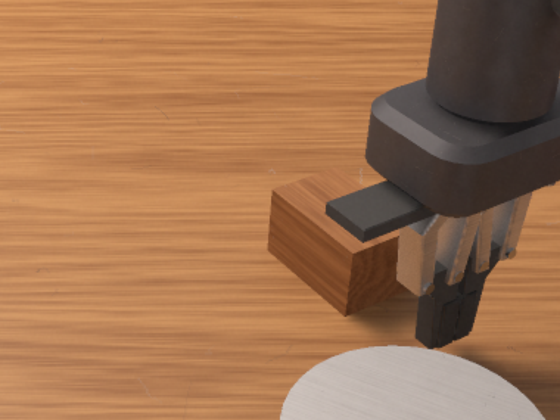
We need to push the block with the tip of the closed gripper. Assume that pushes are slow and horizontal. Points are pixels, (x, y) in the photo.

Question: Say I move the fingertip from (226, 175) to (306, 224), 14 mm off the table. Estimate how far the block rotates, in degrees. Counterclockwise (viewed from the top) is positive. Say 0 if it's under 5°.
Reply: 0

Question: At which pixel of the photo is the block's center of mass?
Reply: (340, 239)

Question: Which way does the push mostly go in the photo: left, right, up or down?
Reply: right
